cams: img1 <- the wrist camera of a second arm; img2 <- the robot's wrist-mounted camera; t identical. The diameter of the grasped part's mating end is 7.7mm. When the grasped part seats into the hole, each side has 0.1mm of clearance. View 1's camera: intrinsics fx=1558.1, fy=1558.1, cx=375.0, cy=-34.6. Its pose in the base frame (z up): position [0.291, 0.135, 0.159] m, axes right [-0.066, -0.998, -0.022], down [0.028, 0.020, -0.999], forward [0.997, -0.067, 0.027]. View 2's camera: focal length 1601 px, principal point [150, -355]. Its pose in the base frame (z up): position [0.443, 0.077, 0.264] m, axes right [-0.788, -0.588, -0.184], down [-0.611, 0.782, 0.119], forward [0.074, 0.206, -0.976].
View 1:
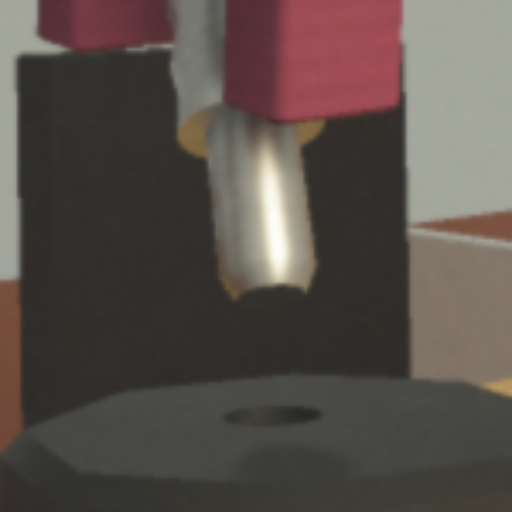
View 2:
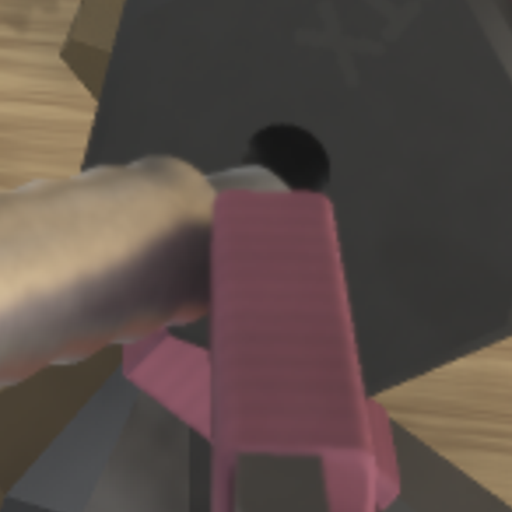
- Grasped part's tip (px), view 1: [270, 296]
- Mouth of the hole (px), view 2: [286, 166]
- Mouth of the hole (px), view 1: [272, 415]
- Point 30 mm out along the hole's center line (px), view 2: [225, 331]
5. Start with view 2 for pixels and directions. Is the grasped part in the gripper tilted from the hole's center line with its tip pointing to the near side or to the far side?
Far side
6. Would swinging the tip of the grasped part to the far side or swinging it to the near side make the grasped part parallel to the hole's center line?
Near side
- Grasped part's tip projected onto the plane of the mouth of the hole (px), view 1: [272, 415]
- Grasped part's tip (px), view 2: [269, 210]
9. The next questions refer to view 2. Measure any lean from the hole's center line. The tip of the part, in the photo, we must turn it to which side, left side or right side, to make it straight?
left
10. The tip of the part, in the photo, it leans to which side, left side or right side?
right
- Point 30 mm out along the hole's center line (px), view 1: [267, 35]
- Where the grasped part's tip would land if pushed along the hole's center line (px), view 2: [285, 166]
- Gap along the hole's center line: 9.3 mm
